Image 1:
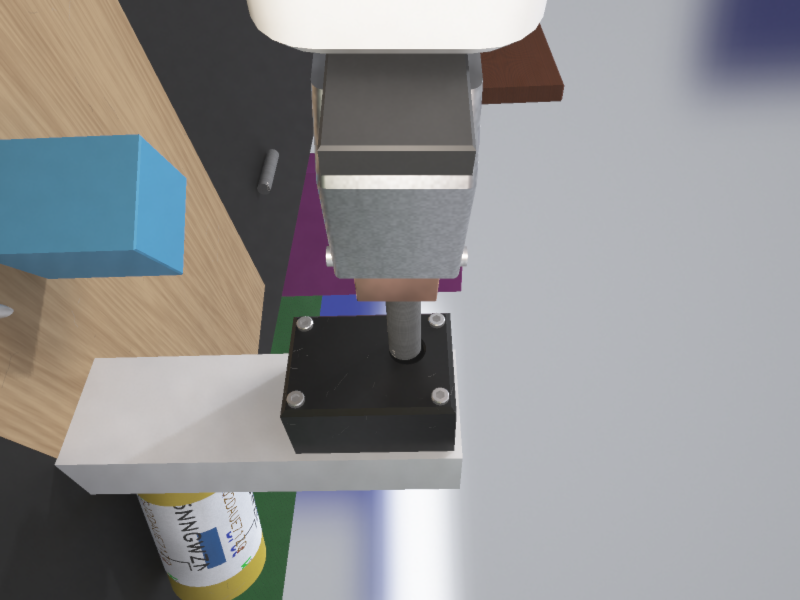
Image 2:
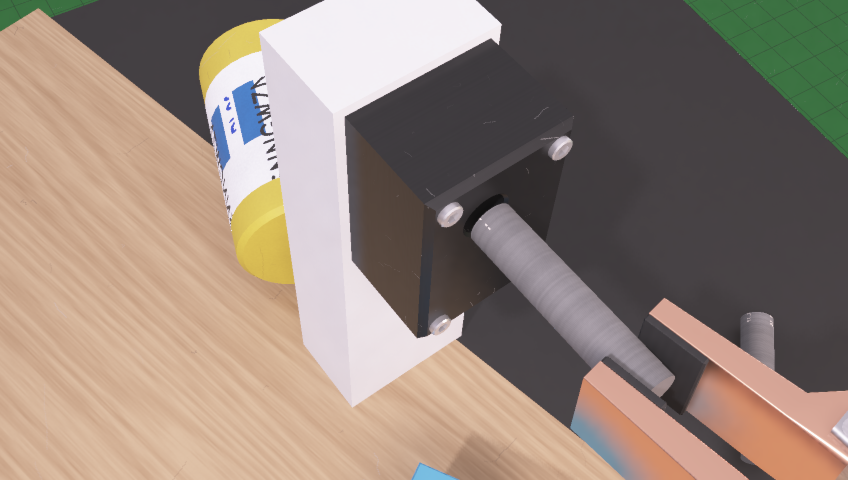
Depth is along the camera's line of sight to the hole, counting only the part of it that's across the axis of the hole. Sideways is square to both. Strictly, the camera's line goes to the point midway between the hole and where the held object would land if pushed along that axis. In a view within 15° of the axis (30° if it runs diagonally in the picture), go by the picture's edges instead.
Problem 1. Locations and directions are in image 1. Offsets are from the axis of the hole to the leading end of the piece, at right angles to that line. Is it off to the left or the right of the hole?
left

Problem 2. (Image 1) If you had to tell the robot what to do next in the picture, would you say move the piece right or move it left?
I'd say move it right.
